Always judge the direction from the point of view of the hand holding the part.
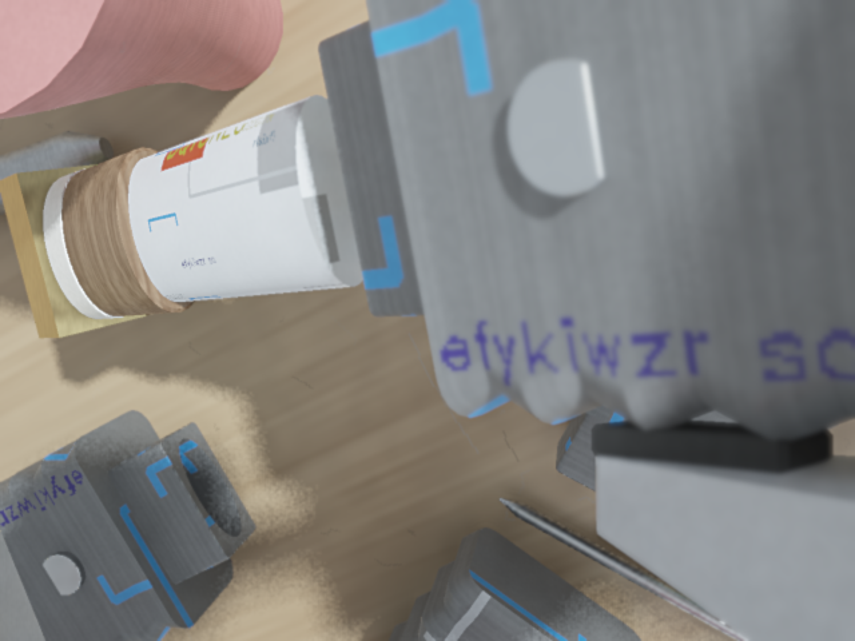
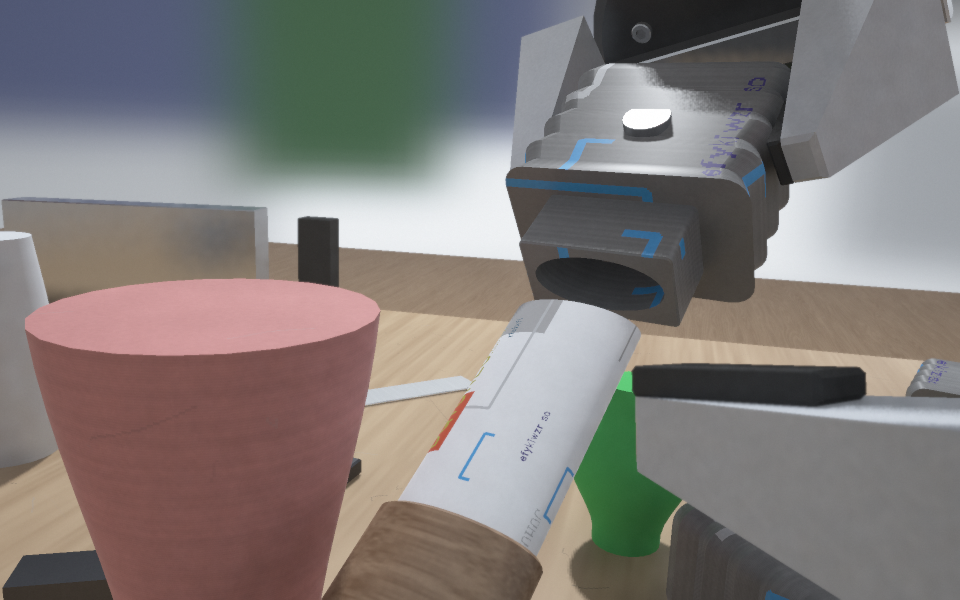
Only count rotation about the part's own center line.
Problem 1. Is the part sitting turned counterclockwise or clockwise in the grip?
Counterclockwise
